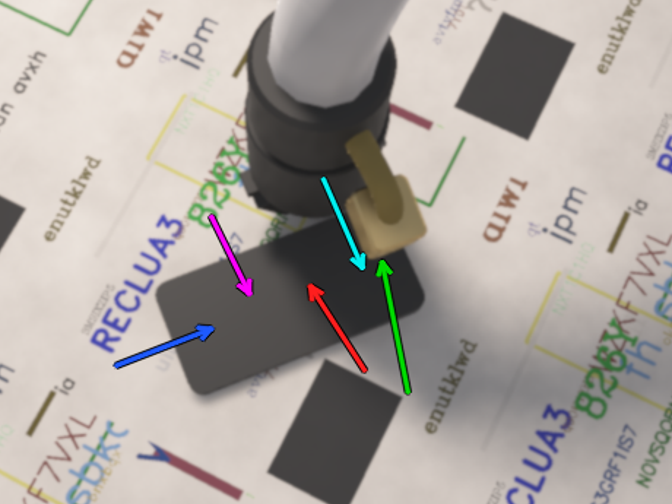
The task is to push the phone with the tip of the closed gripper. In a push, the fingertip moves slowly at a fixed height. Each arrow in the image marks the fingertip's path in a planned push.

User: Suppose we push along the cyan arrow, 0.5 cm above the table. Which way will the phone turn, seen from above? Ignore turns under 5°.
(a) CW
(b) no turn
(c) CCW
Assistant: a
